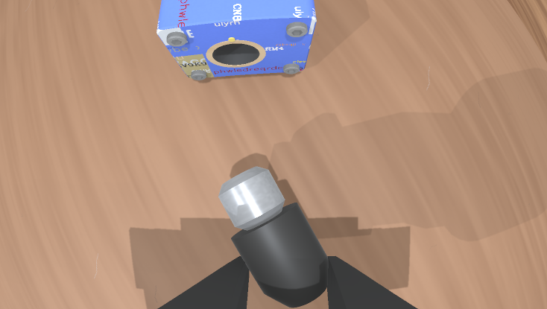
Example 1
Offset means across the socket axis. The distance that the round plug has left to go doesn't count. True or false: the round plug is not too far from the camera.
True

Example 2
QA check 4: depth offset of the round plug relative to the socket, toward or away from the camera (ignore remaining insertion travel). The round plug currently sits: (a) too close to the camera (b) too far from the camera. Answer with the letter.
a

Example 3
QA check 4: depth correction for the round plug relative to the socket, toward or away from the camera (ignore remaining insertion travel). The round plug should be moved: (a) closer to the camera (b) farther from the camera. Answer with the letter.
b

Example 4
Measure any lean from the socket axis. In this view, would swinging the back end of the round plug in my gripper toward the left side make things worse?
No

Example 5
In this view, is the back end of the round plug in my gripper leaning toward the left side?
No
